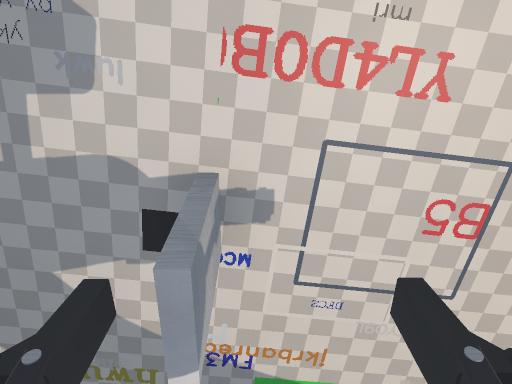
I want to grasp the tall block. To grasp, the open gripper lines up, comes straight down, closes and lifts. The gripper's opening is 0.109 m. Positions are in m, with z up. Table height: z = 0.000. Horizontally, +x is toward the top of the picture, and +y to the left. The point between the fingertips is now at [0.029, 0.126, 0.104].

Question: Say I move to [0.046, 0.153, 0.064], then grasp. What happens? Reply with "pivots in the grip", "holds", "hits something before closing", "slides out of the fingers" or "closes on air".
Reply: holds
